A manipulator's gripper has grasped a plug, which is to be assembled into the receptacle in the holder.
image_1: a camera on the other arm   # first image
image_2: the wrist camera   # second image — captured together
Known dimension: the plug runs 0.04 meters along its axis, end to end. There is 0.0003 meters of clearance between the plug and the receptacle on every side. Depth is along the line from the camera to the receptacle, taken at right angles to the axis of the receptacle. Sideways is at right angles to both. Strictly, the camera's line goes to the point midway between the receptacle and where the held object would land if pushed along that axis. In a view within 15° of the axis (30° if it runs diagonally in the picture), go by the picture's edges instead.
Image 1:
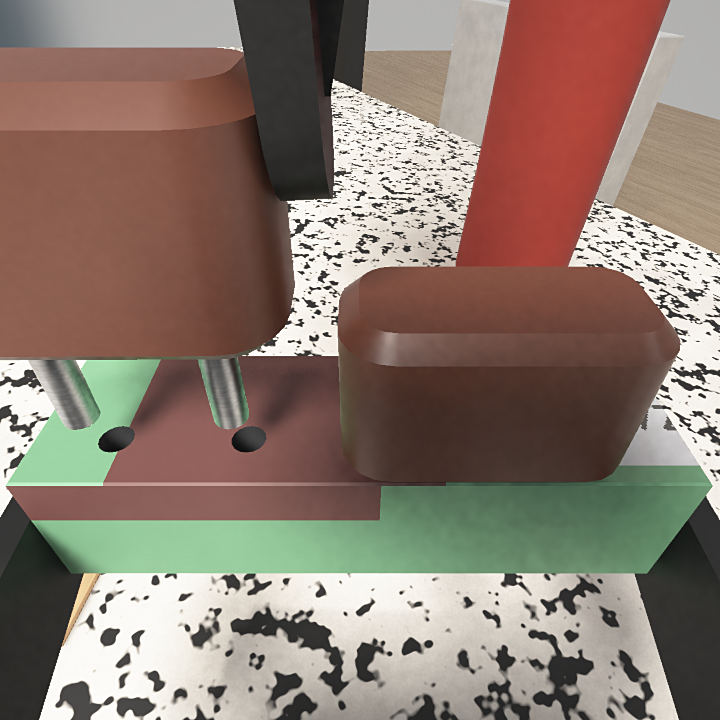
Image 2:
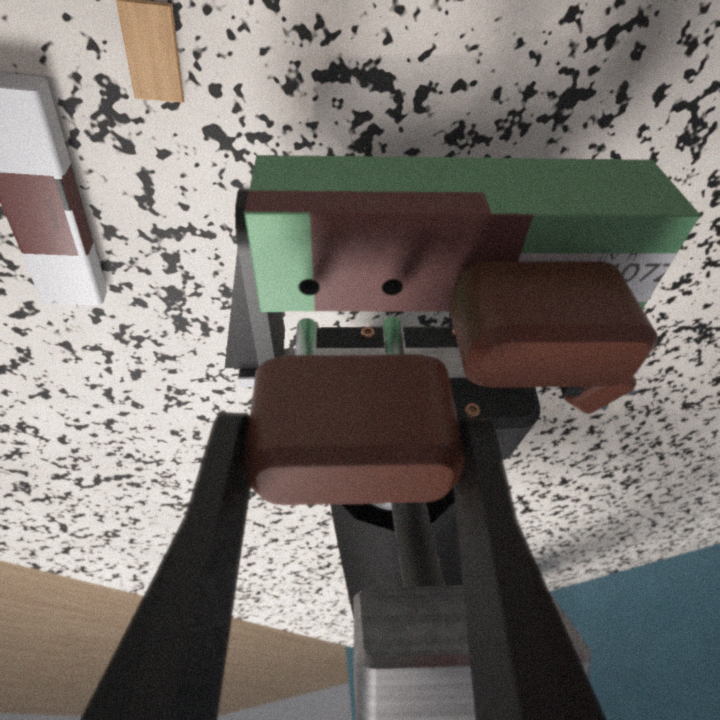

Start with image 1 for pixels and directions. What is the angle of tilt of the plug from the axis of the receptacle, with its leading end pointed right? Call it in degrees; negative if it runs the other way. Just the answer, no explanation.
0
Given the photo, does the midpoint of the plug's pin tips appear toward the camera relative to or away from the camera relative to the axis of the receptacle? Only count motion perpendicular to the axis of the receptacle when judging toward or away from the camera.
toward
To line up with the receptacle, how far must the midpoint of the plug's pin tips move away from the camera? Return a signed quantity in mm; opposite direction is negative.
3.0
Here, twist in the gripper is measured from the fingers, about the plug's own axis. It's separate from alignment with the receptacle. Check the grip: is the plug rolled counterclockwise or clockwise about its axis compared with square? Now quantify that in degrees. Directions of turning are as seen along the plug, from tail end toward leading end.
0 degrees
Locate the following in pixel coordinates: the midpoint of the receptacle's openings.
(182,439)
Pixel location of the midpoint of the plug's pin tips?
(158,419)
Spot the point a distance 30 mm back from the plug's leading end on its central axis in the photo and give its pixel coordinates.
(70,187)
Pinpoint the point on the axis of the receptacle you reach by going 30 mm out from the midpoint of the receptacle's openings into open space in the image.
(117,249)
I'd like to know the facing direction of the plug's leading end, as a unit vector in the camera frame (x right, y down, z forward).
[0.00, 0.76, 0.64]
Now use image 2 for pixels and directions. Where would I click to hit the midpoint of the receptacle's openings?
(350,287)
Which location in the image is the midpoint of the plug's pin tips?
(349,323)
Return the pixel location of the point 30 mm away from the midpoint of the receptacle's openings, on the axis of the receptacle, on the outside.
(354,391)
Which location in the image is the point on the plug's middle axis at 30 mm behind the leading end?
(353,437)
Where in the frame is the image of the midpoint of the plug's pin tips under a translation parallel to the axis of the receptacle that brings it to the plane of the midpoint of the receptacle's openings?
(348,299)
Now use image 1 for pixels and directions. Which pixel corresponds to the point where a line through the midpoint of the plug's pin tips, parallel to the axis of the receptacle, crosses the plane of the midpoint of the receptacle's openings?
(172,459)
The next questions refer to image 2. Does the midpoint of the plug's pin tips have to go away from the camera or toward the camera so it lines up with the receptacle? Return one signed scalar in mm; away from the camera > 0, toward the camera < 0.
-3.6
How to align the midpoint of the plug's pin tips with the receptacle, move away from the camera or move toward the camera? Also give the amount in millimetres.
toward, 3.6 mm
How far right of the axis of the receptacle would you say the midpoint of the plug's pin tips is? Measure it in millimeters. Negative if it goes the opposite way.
-0.6
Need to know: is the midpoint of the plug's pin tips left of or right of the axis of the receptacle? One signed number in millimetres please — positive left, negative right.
0.6
